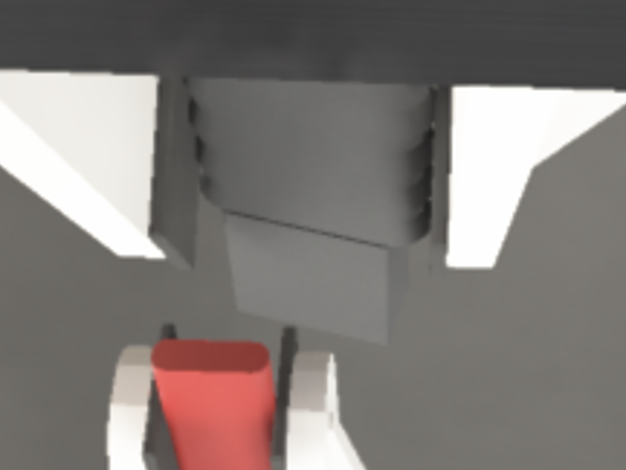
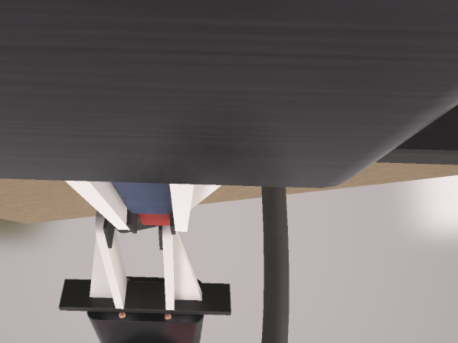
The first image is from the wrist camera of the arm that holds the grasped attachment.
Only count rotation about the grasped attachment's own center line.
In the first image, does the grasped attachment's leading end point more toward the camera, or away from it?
away
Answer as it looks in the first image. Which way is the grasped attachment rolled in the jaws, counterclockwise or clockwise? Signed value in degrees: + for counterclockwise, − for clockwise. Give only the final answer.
-13
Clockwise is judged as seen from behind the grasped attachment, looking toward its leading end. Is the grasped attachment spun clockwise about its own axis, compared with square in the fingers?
yes
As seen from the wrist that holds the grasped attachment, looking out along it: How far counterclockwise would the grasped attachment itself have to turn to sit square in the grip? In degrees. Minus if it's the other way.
13
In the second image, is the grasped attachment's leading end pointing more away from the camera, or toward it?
toward
